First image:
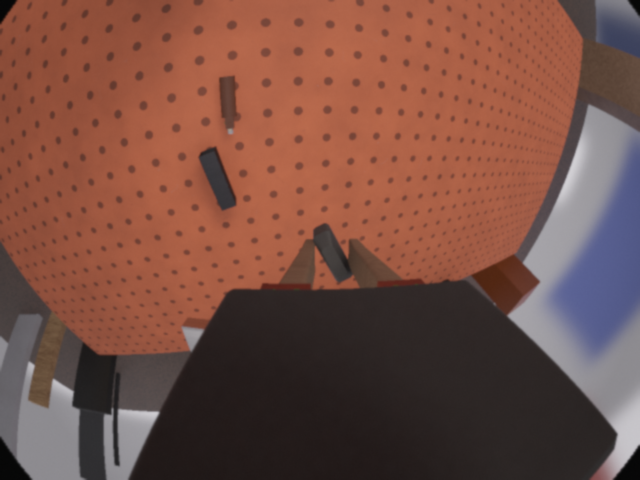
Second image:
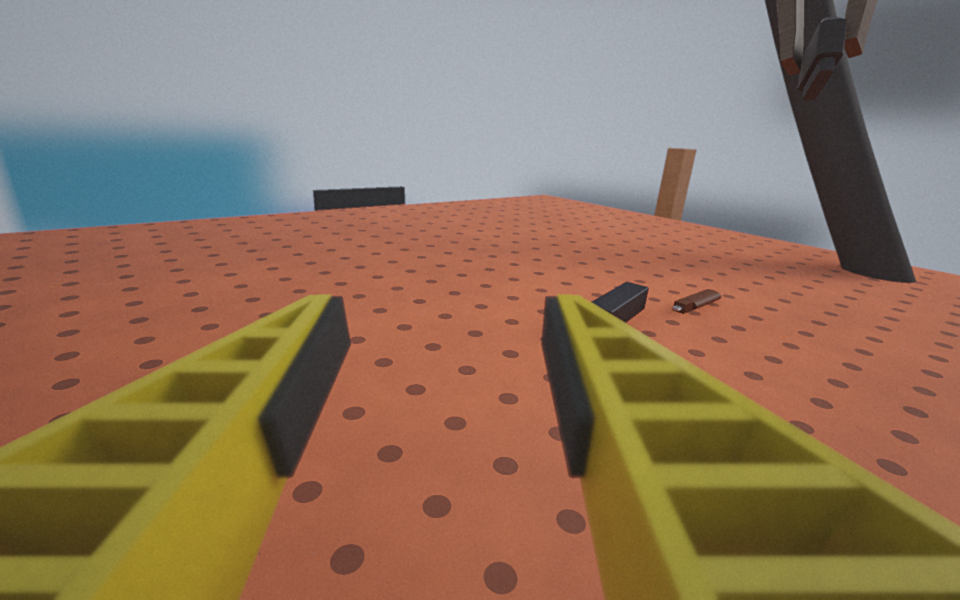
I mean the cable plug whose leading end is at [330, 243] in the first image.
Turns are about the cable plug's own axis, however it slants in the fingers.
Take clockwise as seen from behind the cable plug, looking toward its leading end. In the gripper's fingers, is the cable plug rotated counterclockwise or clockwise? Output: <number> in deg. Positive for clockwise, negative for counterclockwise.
-28

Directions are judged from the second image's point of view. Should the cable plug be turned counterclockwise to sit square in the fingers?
Yes

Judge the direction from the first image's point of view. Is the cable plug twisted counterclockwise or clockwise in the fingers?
Counterclockwise

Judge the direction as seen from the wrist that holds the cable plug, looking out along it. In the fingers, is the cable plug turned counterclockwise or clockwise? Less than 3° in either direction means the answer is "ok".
Counterclockwise
